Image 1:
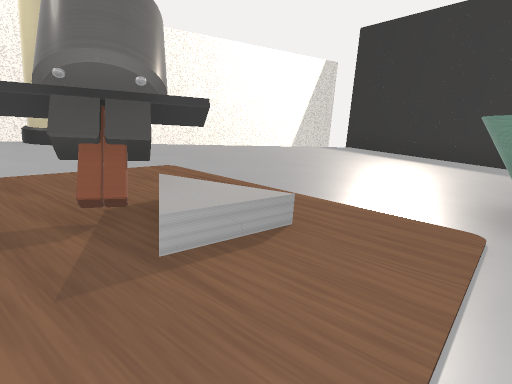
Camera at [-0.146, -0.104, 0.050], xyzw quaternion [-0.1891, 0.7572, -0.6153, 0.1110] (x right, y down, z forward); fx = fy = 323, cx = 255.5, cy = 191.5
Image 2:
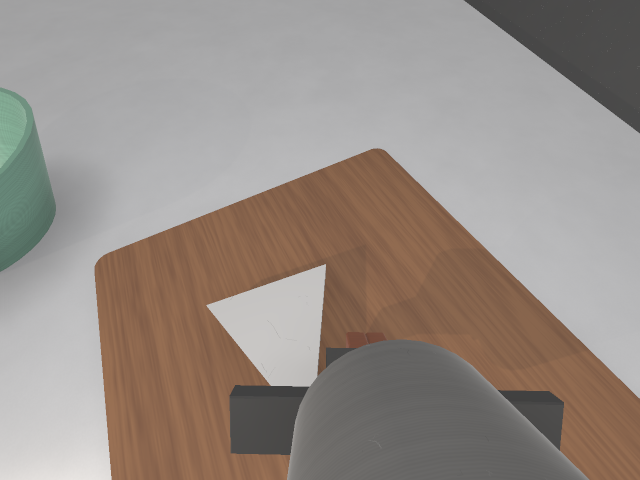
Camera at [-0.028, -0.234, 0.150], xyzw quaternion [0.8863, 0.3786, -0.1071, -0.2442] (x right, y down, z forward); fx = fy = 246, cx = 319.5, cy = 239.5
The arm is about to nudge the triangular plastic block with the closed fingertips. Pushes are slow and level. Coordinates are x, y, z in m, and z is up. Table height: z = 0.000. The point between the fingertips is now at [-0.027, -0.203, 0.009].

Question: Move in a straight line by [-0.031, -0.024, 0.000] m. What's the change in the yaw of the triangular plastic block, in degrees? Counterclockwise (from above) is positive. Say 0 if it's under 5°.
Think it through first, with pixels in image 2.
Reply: The push goes from [364, 342] to [292, 331].
In image 2, it goes mostly left.
The center of mass is at [282, 328].
The push's line passes through the center of mass.
Pushing left, through the center of mass, slides it with almost no turn.
Answer: 0

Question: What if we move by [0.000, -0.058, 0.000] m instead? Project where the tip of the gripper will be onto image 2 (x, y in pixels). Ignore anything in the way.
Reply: [280, 436]

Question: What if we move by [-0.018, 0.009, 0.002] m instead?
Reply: [351, 305]
